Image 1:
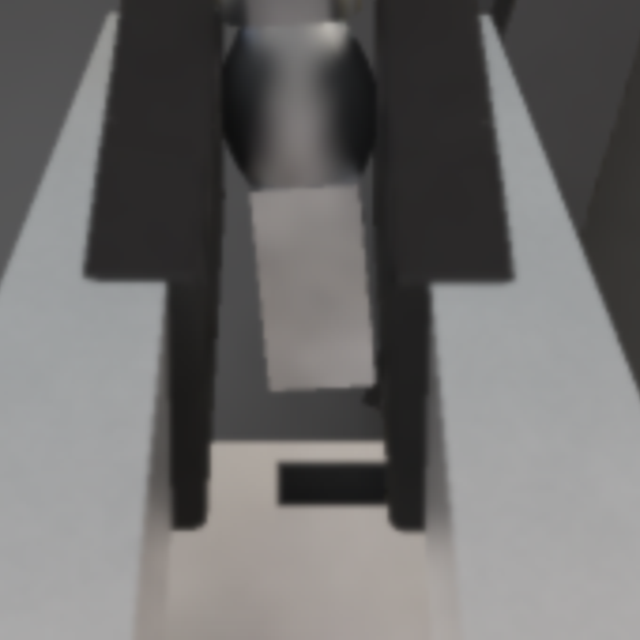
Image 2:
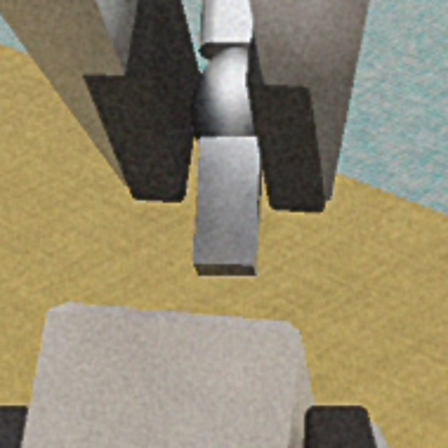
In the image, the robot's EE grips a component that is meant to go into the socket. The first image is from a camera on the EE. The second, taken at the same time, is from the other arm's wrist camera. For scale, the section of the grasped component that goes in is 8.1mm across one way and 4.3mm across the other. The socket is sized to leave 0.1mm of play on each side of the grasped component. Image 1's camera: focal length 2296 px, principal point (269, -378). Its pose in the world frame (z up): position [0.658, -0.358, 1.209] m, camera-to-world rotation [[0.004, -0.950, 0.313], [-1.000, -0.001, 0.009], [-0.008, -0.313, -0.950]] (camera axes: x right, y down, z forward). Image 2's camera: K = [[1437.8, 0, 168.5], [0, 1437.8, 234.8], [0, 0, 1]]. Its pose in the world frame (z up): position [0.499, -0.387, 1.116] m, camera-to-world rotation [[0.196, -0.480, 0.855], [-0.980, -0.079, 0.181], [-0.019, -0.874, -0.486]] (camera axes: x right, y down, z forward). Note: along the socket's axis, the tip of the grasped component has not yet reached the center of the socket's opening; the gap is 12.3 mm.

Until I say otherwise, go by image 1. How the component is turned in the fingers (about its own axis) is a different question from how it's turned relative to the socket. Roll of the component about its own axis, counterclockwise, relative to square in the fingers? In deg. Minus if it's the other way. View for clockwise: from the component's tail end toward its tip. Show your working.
Across its tip, its midline runs from (272, 373) to (371, 368)
Square in the fingers, that would run from (272, 373) to (371, 368)
So it's rolled about 0°
Answer: 0

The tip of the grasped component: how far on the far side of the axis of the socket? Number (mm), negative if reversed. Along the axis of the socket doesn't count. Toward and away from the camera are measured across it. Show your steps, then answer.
Image 1: tip at (322, 371), socket at (332, 483)
Image 2: tip at (225, 270), socket at (221, 364)
Let g be the gap along the axis, d the offset away from image 1's camera, and s the offset to the right in image 1
s ≈ -0.9 mm
In image 1 it looks 8.2 mm out along the axis: 0.75 g + 0.66 d = 8.2
In image 2 it looks 12.2 mm out along the axis: 0.96 g - 0.28 d + 0.05 s = 12.2
Solving: g = 12.3 mm, d = -1.6 mm
Answer: -1.6

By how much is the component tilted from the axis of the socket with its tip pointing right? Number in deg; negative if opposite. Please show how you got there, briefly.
Tip at (322, 371)
30 mm back along its center line: (292, 35)
If it were straight, that would be at (324, 34)
The difference has a component of 32.1 px left
At about 13.62 px/mm, that's 32.1 / 13.62 = 2.4 mm
Its tail end leans asin(2.4 / 30) = 5° that way, so its tip points right
Answer: 5

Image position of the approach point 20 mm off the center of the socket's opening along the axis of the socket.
(334, 275)

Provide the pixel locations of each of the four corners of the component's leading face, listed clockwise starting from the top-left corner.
(273, 357), (370, 351), (372, 385), (272, 391)

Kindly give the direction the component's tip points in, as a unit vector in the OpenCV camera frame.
[0.08, 0.93, 0.35]

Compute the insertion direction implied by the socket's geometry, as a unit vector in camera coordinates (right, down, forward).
[0.00, 0.94, 0.35]

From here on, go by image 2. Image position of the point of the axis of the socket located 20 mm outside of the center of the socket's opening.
(240, 221)

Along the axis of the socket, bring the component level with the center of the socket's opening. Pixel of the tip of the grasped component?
(212, 360)

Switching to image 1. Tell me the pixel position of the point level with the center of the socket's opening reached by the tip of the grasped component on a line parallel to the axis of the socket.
(321, 497)
